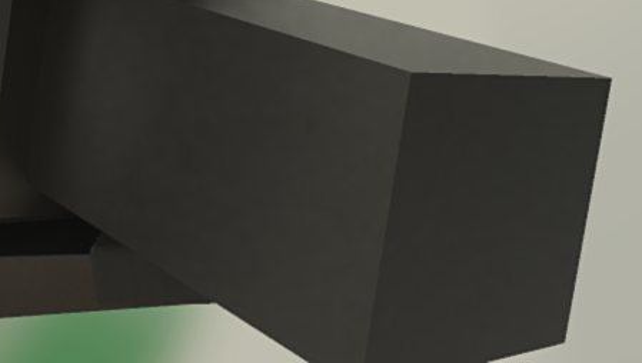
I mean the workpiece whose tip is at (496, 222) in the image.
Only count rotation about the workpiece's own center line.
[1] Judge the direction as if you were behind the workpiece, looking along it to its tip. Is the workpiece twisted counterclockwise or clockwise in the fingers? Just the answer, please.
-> counterclockwise

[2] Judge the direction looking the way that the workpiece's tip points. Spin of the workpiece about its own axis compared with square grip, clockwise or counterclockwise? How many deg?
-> 14° counterclockwise

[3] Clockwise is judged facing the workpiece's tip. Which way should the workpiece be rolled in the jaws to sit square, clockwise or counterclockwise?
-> counterclockwise

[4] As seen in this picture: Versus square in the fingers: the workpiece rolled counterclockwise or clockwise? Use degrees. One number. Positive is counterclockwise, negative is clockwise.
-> -14
